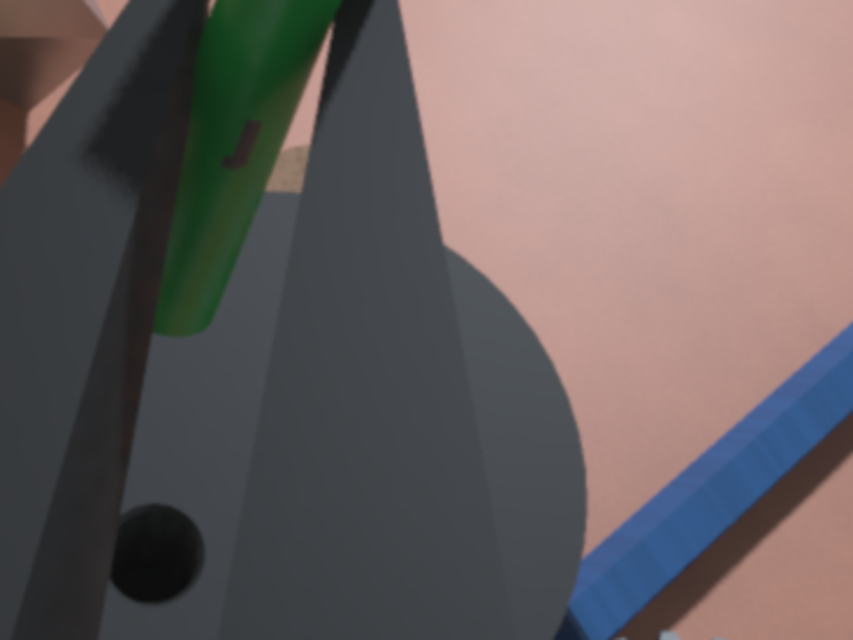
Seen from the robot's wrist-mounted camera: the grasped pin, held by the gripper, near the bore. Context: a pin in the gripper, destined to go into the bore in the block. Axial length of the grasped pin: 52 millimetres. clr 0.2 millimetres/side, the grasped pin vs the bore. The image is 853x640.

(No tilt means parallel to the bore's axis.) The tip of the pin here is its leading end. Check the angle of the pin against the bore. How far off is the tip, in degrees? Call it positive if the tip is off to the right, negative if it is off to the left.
-12°
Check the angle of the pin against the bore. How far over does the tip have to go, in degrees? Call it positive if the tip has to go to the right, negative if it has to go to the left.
+12°
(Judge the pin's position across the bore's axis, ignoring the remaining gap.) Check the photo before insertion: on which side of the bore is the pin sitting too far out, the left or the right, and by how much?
The left, 2.1 mm
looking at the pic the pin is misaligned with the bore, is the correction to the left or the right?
to the right
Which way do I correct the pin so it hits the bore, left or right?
right
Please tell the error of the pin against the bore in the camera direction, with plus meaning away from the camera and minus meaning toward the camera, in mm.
+7.1 mm
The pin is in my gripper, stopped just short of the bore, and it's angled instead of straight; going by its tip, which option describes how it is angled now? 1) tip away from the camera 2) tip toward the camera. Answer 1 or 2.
2
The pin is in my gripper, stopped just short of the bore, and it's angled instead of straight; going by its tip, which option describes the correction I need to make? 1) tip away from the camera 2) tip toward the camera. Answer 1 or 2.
1
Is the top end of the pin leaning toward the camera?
No
